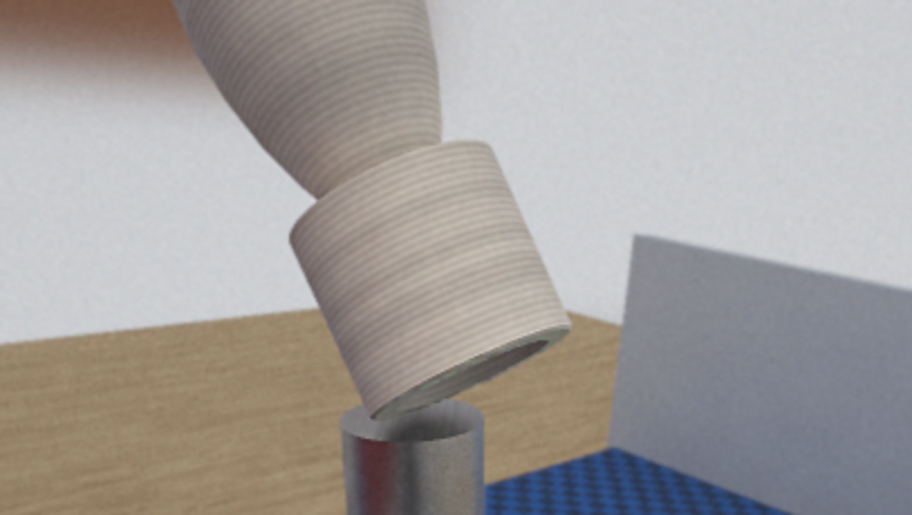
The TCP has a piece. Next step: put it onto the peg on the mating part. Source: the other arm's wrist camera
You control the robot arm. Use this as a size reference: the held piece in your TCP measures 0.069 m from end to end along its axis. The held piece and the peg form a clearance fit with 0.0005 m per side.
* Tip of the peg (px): (411, 417)
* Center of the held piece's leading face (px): (472, 376)
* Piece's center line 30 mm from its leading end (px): (326, 56)
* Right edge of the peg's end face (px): (483, 416)
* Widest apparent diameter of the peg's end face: 144 px
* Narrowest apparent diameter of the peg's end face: 45 px
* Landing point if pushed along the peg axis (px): (473, 434)

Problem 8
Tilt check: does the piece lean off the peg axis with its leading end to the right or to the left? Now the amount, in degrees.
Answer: Right, 23°

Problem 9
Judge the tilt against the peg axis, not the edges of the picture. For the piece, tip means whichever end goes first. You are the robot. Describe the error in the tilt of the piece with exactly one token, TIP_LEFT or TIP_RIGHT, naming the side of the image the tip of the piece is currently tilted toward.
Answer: TIP_RIGHT

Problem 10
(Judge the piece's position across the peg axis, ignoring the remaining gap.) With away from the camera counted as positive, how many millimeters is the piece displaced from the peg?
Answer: -5.0 mm

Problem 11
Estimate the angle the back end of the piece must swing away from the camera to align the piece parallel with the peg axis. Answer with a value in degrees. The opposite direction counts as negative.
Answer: -23

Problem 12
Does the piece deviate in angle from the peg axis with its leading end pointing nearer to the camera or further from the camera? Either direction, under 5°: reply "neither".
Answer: Nearer
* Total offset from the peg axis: 7.5 mm
